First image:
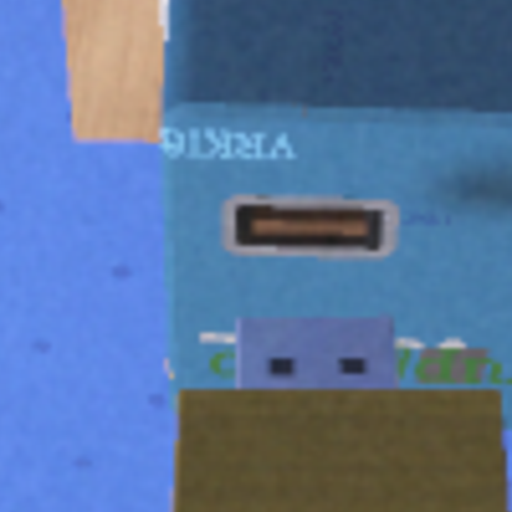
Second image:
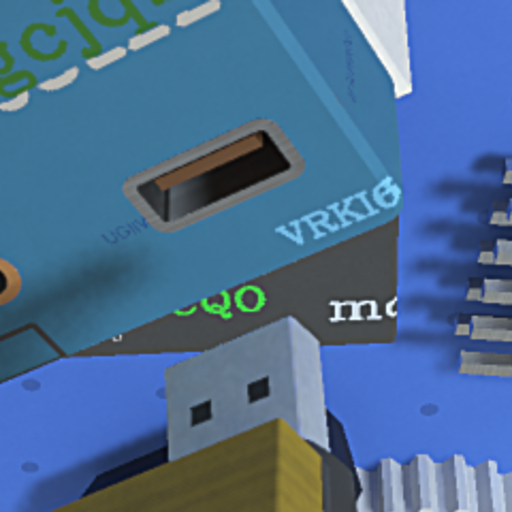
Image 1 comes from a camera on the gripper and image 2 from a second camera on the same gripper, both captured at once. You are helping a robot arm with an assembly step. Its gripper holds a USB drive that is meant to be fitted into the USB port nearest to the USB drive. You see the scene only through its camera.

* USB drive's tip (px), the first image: (315, 336)
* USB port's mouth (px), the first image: (309, 227)
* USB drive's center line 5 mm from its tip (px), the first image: (316, 381)
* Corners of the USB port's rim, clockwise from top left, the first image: (235, 204), (386, 208), (381, 249), (235, 245)
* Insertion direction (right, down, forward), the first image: [0.00, -0.84, 0.55]
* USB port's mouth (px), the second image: (213, 177)
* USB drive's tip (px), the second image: (240, 353)
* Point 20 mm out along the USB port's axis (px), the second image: (212, 361)
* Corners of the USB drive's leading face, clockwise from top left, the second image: (162, 367), (290, 312), (319, 339), (193, 391)
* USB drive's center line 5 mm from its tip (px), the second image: (244, 406)
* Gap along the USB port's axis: 15.6 mm
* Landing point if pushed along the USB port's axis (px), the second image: (239, 213)
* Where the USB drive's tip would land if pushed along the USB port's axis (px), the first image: (314, 188)
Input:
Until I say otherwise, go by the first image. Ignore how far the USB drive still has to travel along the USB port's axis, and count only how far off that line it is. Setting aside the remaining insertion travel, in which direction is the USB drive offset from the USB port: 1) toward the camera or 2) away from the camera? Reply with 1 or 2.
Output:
1
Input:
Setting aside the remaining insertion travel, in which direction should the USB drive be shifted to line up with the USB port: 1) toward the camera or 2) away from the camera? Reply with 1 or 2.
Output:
2
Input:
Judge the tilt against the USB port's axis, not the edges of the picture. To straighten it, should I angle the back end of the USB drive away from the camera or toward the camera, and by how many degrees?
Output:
Away from the camera, 7.6 degrees
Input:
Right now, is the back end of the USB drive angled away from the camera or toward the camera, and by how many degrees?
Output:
Toward the camera, 7.6 degrees
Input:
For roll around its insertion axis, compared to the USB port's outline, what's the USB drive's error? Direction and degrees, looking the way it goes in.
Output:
Counterclockwise 2.4°
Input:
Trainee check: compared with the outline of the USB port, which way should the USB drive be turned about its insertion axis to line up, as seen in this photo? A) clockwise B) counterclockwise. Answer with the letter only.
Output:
A
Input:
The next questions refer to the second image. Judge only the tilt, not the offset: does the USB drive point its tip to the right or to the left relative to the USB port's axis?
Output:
Left
